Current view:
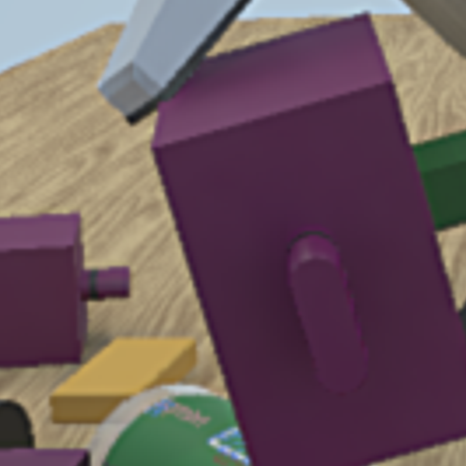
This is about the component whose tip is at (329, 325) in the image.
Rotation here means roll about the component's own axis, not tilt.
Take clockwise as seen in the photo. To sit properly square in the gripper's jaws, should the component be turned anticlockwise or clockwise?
anticlockwise

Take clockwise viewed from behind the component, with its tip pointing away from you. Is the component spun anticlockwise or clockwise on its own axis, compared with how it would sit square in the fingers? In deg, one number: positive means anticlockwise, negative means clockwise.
+31

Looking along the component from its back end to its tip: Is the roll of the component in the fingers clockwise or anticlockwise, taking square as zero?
anticlockwise

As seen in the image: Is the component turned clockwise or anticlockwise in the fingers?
clockwise
